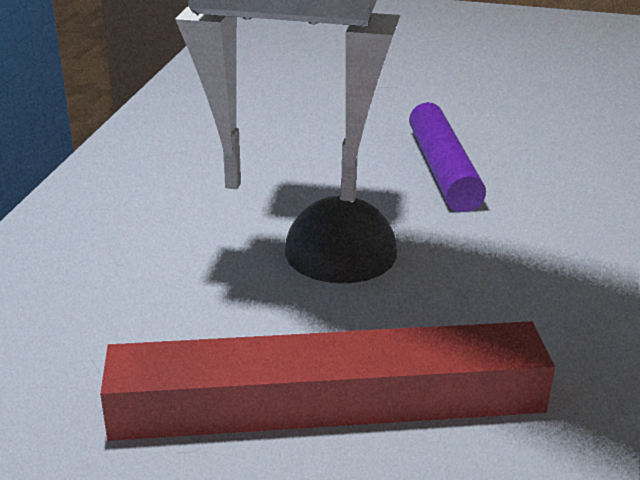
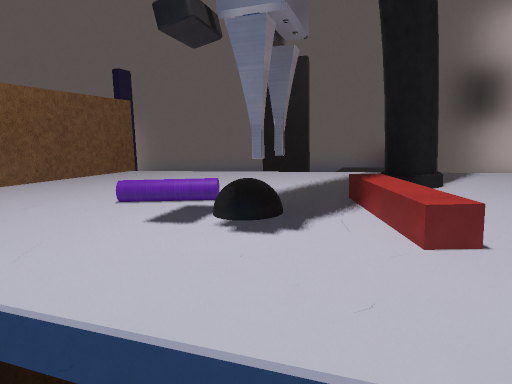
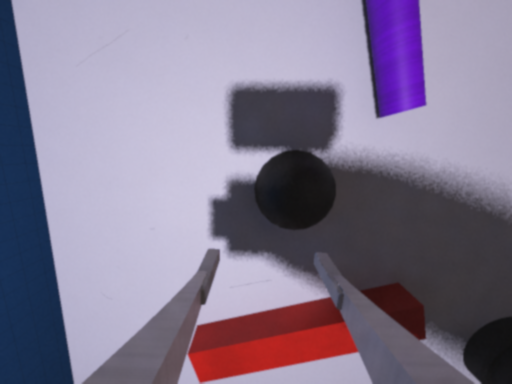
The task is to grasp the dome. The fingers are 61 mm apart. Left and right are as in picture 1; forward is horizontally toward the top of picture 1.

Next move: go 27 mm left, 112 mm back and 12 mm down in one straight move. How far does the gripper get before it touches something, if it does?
All the way
